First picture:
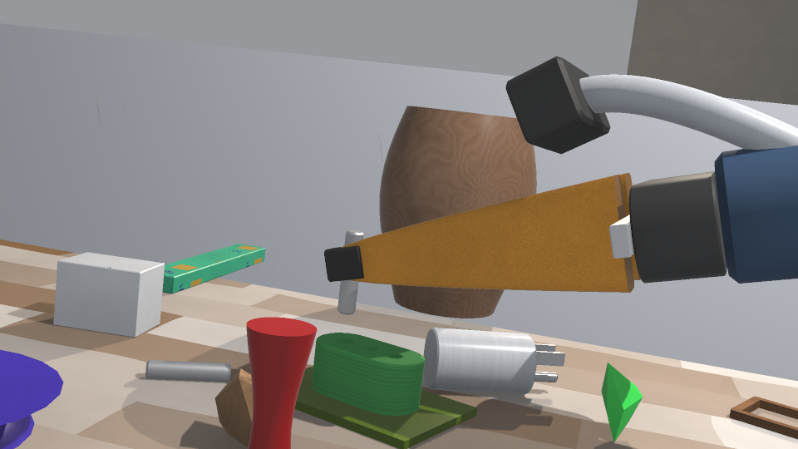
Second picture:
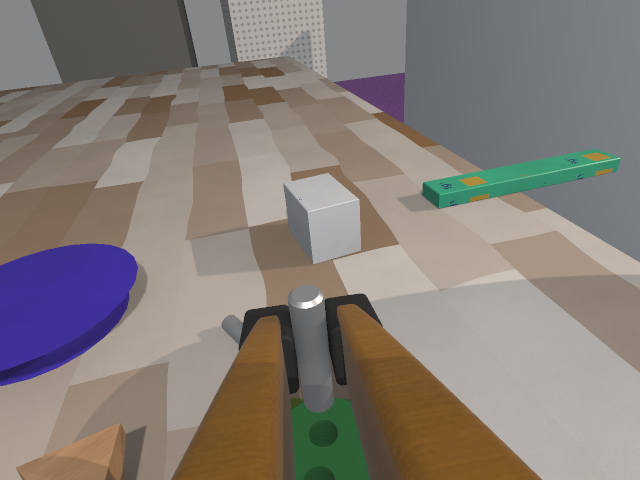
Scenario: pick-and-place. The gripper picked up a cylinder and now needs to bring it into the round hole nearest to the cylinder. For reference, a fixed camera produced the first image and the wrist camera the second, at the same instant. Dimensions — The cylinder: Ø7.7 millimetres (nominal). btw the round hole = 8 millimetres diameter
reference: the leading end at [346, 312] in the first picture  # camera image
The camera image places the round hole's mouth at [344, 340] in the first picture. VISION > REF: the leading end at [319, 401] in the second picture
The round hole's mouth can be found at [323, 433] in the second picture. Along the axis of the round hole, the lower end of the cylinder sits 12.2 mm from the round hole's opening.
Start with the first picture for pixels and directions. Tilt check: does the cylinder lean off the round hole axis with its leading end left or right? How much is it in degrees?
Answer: 0°

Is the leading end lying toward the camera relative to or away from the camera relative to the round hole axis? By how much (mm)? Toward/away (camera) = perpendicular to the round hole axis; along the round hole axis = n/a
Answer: 0 mm

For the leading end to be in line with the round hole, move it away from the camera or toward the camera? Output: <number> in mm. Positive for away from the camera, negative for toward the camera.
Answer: 0

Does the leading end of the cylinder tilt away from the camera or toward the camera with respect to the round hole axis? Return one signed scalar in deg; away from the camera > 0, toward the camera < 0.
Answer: 0

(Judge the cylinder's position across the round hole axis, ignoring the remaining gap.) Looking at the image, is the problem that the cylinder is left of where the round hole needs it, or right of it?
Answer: It's left of it.

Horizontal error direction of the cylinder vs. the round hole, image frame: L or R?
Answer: L
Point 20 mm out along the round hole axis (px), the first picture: [349, 295]
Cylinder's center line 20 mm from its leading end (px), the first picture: [351, 267]
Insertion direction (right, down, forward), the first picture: [-0.12, 0.98, 0.13]
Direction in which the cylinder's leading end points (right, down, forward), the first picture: [-0.12, 0.98, 0.13]
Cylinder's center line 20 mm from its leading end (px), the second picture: [311, 345]
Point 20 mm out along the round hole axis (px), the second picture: [317, 383]
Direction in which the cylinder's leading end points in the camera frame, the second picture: [0.08, 0.85, 0.52]
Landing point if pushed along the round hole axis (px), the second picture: [322, 430]
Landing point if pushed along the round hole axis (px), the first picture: [343, 340]
